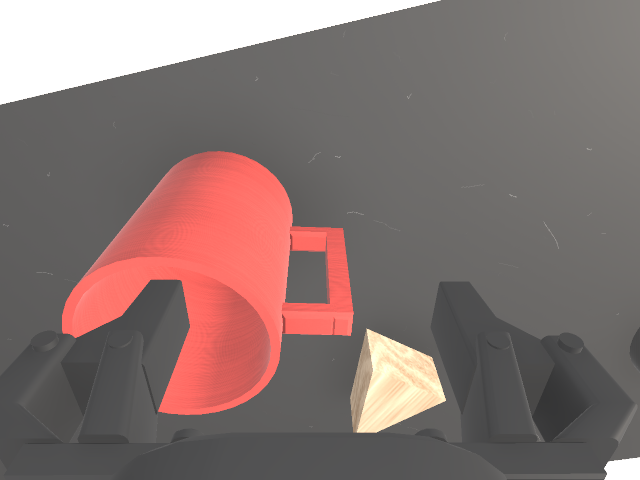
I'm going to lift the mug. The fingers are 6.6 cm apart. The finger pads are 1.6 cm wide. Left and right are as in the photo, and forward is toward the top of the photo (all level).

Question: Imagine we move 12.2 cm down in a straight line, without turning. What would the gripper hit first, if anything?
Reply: The mug
